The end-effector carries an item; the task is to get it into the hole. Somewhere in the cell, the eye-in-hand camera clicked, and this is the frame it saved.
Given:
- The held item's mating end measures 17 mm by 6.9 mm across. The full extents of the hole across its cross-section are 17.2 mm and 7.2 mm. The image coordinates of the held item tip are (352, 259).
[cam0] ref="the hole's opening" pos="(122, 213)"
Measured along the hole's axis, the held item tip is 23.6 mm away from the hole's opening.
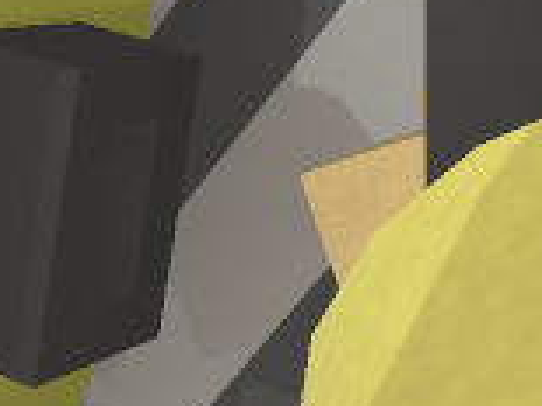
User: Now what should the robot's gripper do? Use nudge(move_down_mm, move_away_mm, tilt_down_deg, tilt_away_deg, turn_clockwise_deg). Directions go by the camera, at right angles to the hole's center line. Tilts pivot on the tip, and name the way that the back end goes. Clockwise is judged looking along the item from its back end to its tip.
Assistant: nudge(2.4, 0.8, 28, 13, 6)

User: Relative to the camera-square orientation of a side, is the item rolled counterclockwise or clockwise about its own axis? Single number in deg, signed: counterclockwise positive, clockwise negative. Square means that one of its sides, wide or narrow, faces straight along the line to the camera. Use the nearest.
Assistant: +9
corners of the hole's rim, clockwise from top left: (111, 126), (160, 117), (132, 295), (83, 312)
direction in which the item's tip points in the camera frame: [-0.84, 0.31, 0.45]
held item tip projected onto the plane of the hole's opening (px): (126, 186)
